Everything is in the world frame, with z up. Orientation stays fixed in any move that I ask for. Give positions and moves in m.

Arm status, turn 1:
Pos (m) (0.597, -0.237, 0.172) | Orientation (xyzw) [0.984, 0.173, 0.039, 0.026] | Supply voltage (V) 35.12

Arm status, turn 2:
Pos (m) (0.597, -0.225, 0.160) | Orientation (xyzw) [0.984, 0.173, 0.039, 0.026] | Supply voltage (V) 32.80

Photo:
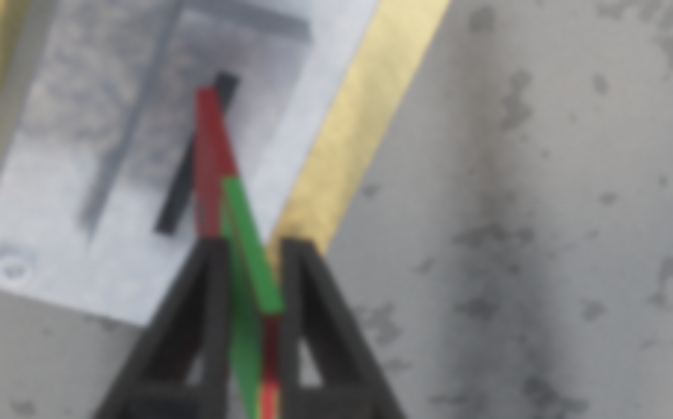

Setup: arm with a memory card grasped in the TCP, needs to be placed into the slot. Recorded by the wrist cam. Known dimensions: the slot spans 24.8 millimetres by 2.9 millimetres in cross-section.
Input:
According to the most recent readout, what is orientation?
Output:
[0.984, 0.173, 0.039, 0.026]
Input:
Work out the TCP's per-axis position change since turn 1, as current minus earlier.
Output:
(0.000, 0.012, -0.012)
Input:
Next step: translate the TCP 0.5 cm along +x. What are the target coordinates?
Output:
(0.602, -0.225, 0.160)
